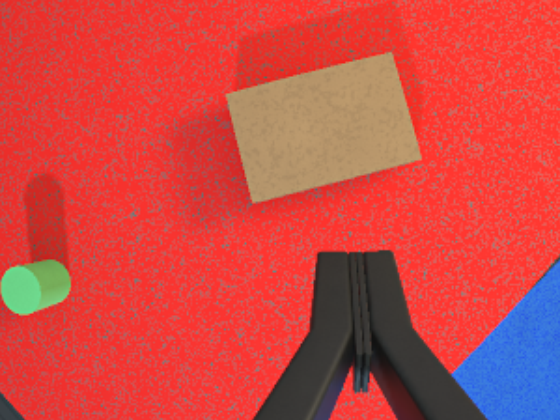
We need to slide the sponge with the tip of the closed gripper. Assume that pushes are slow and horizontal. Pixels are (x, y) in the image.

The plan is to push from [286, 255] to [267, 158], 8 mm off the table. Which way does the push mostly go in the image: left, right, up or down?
up

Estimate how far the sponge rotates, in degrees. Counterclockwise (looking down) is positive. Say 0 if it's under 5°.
-24
